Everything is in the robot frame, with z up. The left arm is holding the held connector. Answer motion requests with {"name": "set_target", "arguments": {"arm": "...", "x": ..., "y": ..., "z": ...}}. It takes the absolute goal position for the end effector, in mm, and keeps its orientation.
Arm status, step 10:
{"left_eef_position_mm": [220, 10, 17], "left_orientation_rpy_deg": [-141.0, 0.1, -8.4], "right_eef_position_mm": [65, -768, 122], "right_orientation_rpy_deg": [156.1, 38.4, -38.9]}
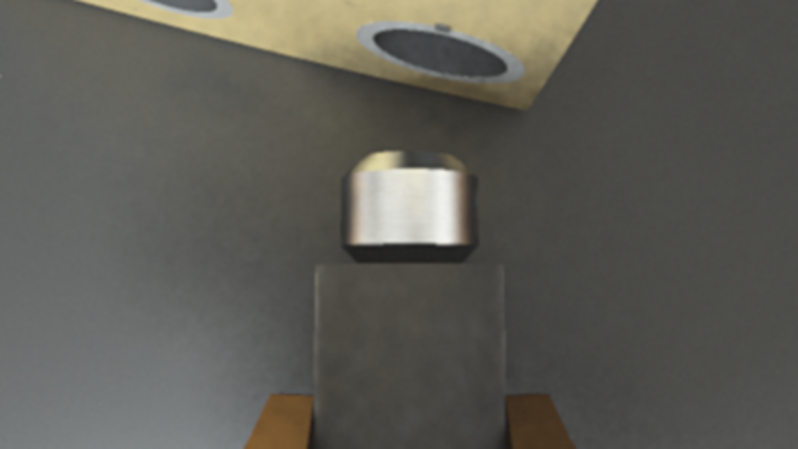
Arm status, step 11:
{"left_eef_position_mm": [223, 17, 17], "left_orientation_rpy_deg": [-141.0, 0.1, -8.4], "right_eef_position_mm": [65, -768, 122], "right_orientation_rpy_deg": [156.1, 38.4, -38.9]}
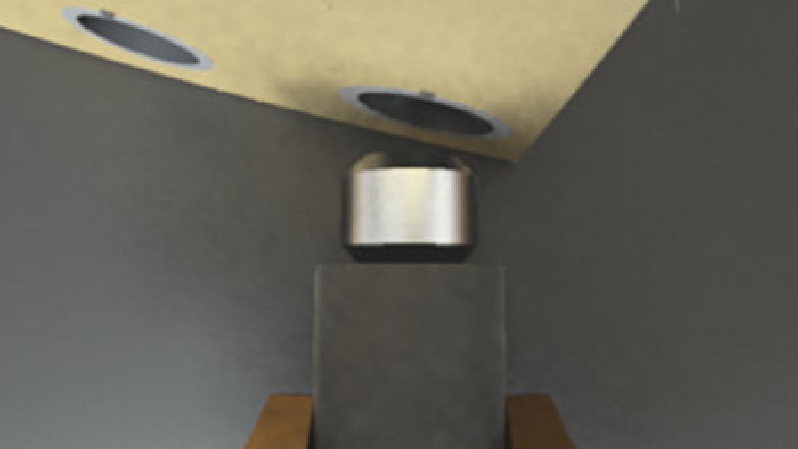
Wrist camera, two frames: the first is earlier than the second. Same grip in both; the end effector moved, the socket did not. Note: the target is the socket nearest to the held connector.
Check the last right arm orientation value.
[156.1, 38.4, -38.9]
